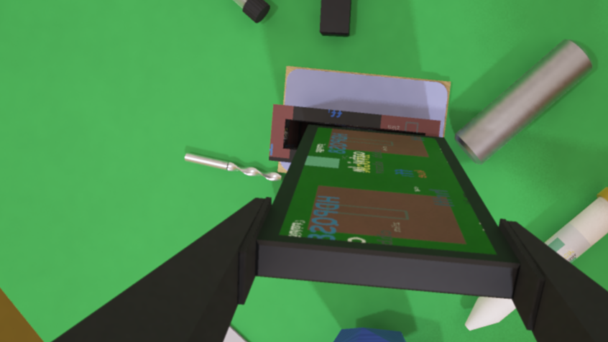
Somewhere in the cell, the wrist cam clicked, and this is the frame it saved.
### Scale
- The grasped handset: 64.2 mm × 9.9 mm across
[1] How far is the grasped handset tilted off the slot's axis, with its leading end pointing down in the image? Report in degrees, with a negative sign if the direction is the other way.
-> -13
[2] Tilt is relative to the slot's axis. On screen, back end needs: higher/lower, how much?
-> Higher, 13°
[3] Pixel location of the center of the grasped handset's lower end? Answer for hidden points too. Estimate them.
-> (375, 140)
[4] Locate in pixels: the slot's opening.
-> (353, 140)
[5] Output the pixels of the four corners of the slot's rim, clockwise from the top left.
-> (285, 118), (425, 132), (422, 162), (282, 148)
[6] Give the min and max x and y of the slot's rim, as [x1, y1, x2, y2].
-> [282, 118, 425, 162]
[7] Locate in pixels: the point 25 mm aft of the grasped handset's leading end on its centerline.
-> (376, 154)
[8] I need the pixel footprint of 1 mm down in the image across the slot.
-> 2.1
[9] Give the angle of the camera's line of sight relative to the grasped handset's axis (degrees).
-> 13
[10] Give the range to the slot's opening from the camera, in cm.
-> 27.5 cm
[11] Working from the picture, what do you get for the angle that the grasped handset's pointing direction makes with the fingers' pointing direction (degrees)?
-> 0
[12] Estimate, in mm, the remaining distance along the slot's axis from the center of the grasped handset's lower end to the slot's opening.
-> Hard to tell when looking along the axis: probably 0 to 22 mm. A look from the side would settle it.
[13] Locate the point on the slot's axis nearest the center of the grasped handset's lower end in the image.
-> (352, 140)
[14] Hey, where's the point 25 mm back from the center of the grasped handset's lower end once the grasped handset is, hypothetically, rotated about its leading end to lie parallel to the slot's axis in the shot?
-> (374, 141)
